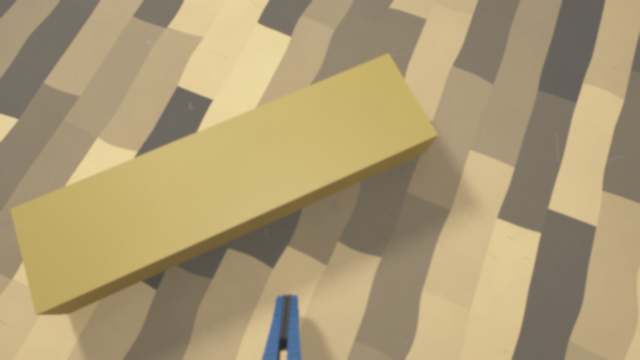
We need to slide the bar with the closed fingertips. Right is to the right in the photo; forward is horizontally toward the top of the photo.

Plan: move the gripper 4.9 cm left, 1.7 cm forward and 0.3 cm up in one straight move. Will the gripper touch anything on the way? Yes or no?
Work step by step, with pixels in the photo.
Path of the gripper's tip: (288, 300) to (139, 246)
Height above the table: 0.4 cm to 0.7 cm
After 3.5 cm, a finger hits the bar at (175, 258).
Answer: Yes

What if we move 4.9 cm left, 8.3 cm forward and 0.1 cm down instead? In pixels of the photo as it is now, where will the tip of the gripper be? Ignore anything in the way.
(166, 76)

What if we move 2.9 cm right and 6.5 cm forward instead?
(371, 116)

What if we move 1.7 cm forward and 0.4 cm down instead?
(290, 248)
